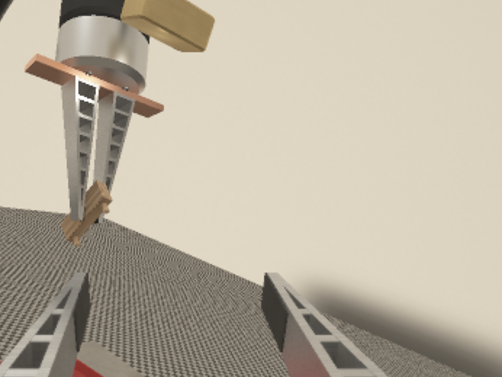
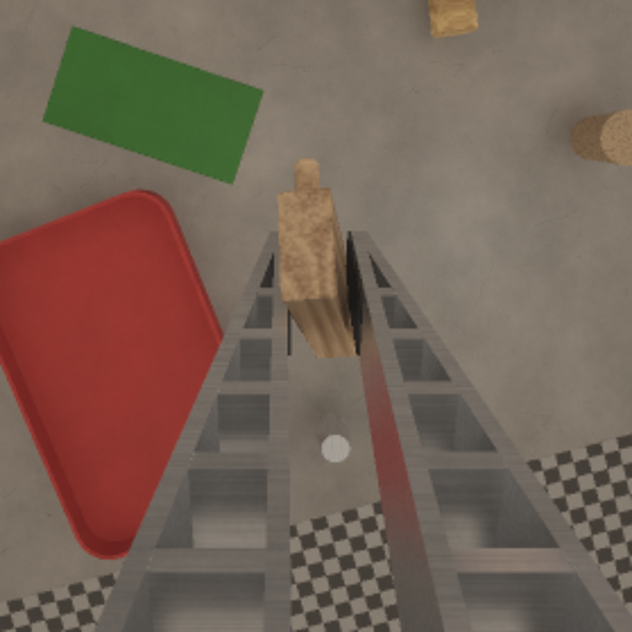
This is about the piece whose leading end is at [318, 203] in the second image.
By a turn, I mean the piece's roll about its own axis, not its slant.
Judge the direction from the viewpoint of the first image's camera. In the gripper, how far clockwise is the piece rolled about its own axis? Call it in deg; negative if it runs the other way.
+9.5
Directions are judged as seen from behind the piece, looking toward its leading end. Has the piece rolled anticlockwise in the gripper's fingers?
Yes
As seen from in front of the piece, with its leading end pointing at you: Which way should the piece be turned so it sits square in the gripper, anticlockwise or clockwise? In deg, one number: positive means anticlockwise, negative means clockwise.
+9.5
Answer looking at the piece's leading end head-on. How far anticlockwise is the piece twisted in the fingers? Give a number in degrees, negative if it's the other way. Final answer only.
-9.5
